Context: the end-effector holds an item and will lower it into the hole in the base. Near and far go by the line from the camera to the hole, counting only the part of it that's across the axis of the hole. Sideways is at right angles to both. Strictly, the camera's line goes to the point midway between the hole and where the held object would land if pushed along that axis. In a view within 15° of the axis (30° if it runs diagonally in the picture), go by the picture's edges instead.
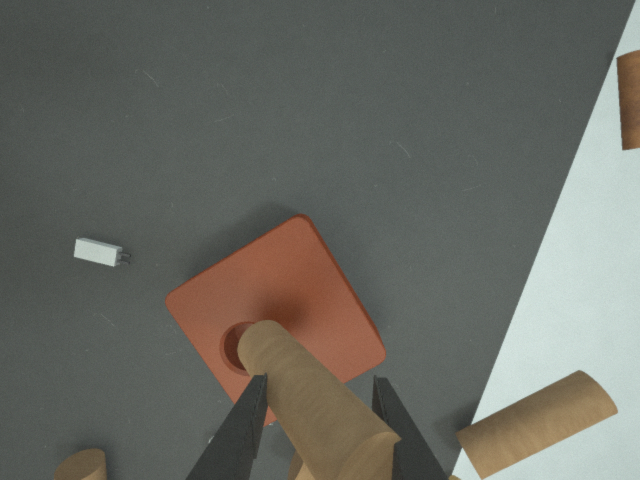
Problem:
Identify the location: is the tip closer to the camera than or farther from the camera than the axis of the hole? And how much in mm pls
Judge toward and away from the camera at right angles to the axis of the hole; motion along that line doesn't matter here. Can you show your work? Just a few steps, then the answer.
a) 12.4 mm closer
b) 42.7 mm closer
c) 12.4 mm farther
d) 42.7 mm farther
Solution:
Tip at (262, 344), hole at (248, 349)
Gap along the axis ≈ 11.8 mm
Pushed straight in, it lands at (266, 334)
Its miss has a component of 20.5 px closer to the camera
Scale that way ≈ 1.65 px/mm
Offset = 20.5 / 1.65 = 12.4 mm
So: a
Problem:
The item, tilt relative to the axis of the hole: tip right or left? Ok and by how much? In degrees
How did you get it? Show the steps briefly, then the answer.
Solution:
Tip at (262, 344)
50 mm back along its center line: (307, 399)
If it were straight, that would be at (237, 408)
The difference has a component of 62.4 px right
At about 2.58 px/mm, that's 62.4 / 2.58 = 24.2 mm
Its back end leans asin(24.2 / 50) = 29° that way, so its tip points left
So: Left, 29 degrees
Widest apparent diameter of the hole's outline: 52 px
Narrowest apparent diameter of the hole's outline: 48 px
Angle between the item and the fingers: 32 degrees
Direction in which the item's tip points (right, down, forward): [-0.51, -0.15, 0.85]
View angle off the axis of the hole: 30 degrees
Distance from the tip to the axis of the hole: 13.9 mm
